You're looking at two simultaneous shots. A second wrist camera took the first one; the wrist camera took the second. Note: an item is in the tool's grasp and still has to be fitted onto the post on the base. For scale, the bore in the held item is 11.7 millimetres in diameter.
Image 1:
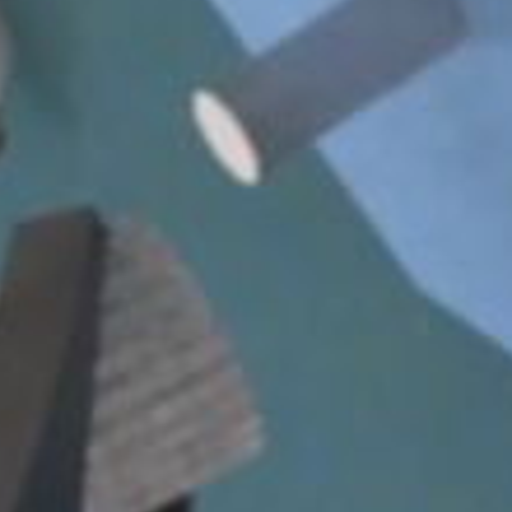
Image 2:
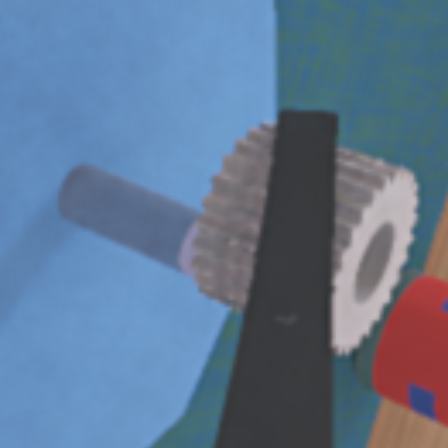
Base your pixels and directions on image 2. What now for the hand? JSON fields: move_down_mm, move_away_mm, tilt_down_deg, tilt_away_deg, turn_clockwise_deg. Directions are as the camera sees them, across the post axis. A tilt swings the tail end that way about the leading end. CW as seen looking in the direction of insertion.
{"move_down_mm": 7.0, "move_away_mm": 12.8, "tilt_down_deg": 1, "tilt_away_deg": -6, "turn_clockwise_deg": 0}
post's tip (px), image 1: (225, 137)
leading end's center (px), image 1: (192, 334)
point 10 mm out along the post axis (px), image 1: (138, 194)
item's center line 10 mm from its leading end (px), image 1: (100, 383)
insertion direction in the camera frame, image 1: [0.82, -0.55, 0.17]
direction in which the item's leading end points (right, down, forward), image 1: [0.87, -0.47, 0.15]
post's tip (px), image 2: (200, 245)
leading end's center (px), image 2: (242, 210)
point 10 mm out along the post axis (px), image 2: (253, 269)
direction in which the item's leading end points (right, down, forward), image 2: [-0.86, -0.34, 0.37]
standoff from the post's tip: 11.9 mm
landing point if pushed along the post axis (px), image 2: (175, 183)
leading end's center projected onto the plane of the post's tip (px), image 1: (292, 267)
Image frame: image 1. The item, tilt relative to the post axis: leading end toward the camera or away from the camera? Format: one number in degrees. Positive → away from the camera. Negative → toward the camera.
-1.7
